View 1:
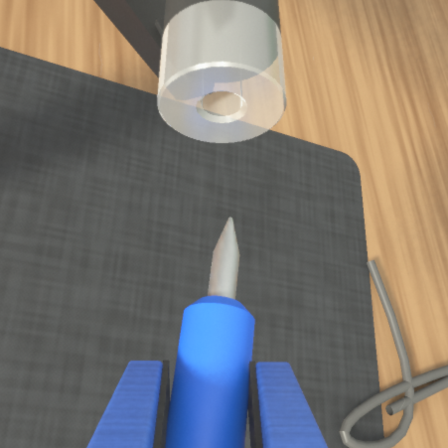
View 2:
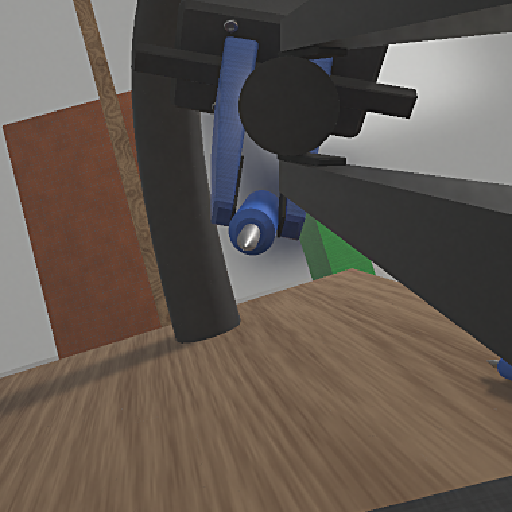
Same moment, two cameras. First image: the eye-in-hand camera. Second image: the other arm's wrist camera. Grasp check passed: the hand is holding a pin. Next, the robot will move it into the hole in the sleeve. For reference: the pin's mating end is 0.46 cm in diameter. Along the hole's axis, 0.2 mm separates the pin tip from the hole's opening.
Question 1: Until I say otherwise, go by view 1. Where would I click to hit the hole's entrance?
(221,107)

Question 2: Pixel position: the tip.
(230,218)

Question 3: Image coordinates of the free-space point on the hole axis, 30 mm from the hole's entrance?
(221,323)

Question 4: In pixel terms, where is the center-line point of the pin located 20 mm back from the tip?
(217,329)

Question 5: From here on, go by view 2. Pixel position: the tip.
(244,247)

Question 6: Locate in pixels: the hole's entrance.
(279,105)

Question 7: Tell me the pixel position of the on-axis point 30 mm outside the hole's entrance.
(272,105)

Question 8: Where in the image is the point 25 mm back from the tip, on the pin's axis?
(254,226)

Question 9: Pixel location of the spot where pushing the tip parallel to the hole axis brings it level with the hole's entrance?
(244,247)

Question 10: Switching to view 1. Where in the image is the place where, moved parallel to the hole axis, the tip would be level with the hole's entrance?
(230,217)

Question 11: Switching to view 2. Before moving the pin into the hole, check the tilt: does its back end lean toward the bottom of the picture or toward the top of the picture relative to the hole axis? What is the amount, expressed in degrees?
down, 1°

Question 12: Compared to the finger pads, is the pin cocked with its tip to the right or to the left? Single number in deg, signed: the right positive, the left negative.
-6

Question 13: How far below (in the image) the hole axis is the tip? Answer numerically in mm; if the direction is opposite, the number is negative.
31.0

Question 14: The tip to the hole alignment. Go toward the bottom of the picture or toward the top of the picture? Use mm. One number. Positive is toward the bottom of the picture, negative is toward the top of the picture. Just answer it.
-31.0

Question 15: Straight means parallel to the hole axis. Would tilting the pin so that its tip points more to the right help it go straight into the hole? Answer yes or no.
yes

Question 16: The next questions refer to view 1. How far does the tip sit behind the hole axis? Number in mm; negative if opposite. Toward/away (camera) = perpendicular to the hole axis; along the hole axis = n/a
31.9

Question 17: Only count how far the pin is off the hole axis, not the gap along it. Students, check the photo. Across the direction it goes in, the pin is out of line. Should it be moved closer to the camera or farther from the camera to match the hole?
Closer
